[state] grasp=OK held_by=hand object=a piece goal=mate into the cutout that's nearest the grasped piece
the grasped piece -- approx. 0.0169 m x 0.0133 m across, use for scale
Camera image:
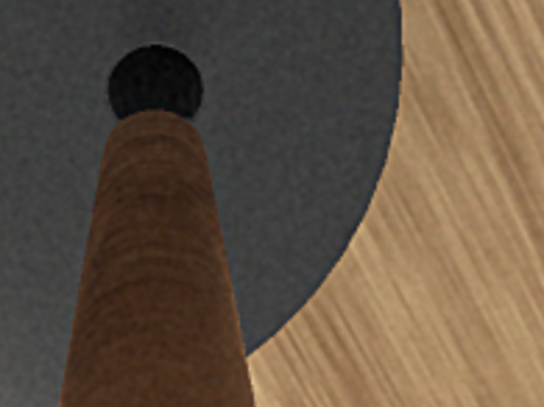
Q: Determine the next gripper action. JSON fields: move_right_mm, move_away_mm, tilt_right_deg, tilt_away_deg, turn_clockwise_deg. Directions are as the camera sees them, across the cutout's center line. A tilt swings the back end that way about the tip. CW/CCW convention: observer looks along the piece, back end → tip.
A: {"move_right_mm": -0.1, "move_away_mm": 0.2, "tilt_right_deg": -1, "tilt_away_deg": 4, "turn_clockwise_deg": -1}
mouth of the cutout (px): (155, 92)
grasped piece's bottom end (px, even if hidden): (154, 158)
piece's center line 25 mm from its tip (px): (154, 220)
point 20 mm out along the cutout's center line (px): (154, 128)
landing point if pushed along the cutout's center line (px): (155, 91)
